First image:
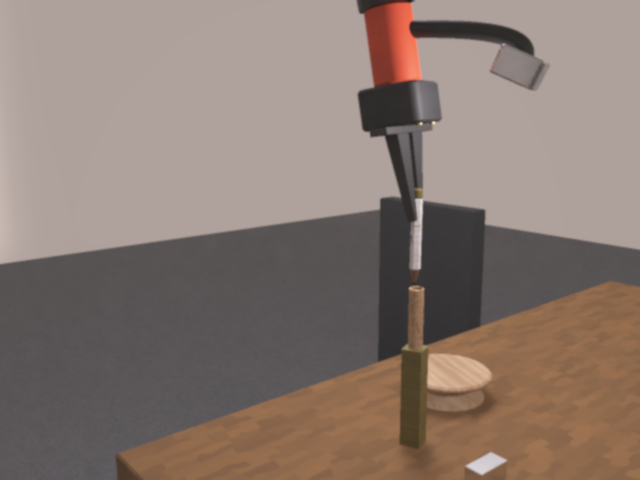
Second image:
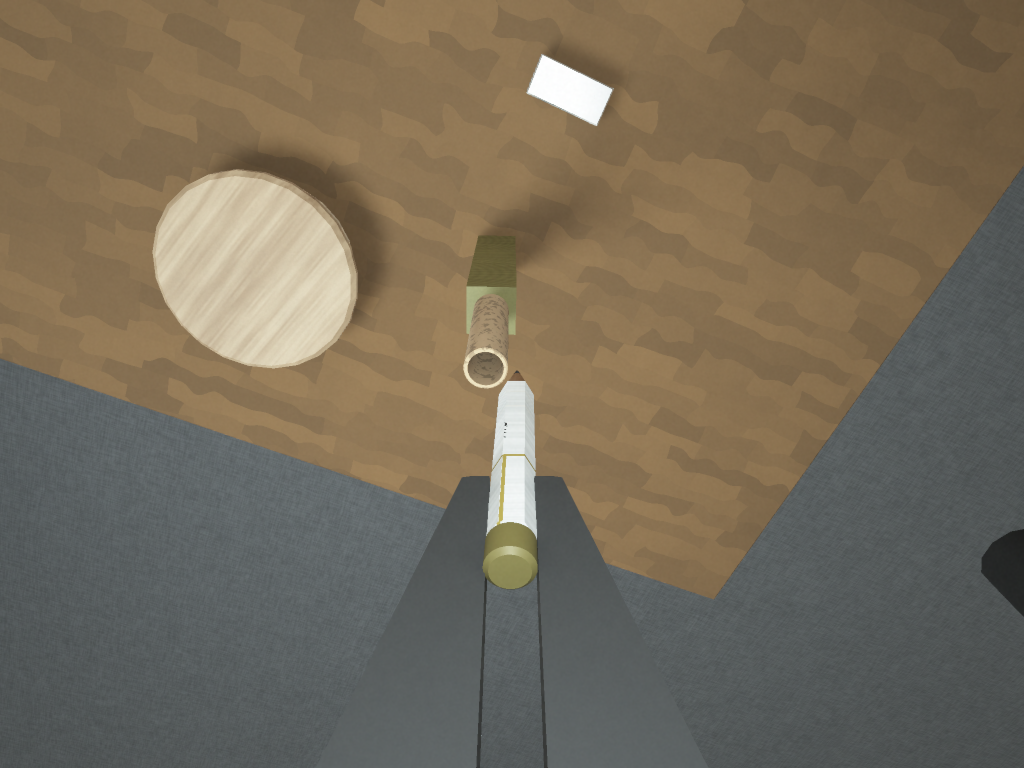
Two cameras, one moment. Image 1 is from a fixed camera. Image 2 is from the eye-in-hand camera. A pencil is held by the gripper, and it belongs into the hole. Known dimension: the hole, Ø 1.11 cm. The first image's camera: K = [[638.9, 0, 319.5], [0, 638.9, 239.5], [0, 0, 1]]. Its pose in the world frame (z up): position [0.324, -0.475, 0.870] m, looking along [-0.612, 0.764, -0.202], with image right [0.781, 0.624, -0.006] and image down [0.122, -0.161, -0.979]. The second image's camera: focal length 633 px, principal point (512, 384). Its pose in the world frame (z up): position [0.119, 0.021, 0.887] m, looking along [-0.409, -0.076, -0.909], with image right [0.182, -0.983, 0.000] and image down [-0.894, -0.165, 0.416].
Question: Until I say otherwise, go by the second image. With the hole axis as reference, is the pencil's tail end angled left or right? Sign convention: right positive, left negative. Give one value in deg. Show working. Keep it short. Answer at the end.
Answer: Leading end at (517, 371)
50 mm back along its center line: (514, 460)
If it were straight, that would be at (518, 460)
The difference has a component of 4.8 px left
At about 4.44 px/mm, that's 4.8 / 4.44 = 1.1 mm
Its tail end leans asin(1.1 / 50) = 1° that way, so its leading end points right
So: -1
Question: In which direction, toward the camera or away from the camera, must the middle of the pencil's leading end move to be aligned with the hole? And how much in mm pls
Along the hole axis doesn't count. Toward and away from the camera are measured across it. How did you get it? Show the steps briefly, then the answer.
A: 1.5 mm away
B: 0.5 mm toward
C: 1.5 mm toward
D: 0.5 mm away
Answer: The second image: leading end at (517, 371), hole at (485, 368)
The first image: leading end at (414, 285), hole at (416, 288)
Let g be the gap along the axis, d the offset away from the second image's camera, and s the offset to the right in the second image
s ≈ 9.5 mm
In the second image it looks 0.0 mm out along the axis: 0.4 g + 0.92 d - 0.06 s = 0.0
In the first image it looks 2.2 mm out along the axis: 0.96 g + 0.1 d - 0.25 s = 2.2
Solving: g = 4.9 mm, d = -1.5 mm
So: A
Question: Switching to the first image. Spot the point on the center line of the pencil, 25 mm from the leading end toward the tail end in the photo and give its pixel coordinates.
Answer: (415, 258)
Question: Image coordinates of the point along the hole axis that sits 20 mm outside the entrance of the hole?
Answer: (417, 267)
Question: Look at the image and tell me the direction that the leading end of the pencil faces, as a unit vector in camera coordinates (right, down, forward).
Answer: [-0.01, 0.98, 0.18]
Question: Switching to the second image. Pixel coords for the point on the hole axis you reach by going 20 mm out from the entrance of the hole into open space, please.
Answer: (482, 397)
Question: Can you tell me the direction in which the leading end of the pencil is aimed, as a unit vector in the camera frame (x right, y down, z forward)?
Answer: [0.02, -0.41, 0.91]
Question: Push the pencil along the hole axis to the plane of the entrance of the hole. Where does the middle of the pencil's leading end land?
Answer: (517, 365)
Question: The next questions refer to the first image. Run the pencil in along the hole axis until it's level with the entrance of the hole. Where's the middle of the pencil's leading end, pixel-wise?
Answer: (414, 291)
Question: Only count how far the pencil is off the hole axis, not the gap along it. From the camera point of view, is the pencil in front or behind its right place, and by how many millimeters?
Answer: In front, 9.4 mm
